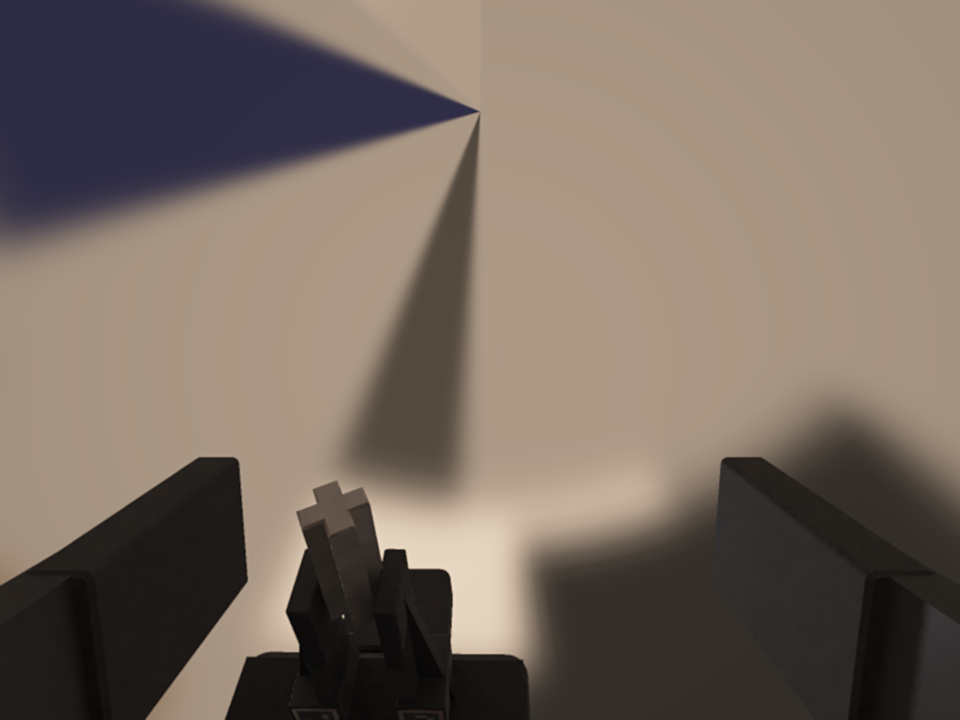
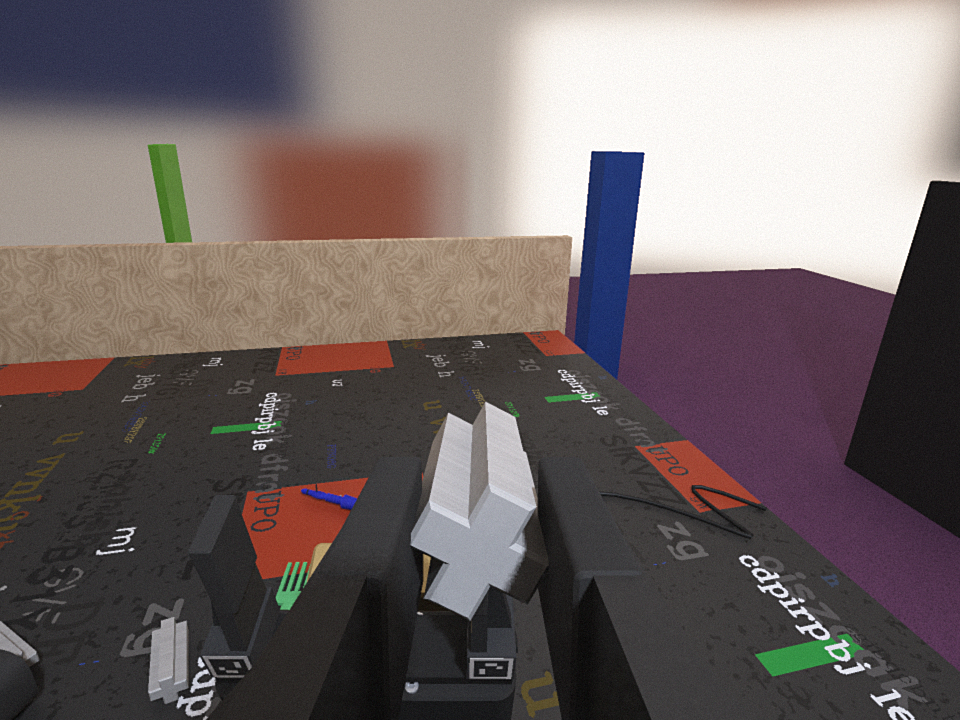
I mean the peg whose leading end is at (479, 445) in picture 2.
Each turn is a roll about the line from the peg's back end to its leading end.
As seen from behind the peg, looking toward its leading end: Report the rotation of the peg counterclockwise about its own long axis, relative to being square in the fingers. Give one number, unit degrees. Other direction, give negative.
-28

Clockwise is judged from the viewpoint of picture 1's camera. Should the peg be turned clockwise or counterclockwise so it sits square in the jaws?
Clockwise

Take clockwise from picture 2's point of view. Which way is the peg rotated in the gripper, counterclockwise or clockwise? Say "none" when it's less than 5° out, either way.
Clockwise

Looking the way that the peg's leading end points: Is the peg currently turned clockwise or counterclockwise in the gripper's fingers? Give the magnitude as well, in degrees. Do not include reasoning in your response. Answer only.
Clockwise, 28°

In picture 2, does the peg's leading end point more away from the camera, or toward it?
Away

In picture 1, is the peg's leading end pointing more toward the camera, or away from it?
Toward
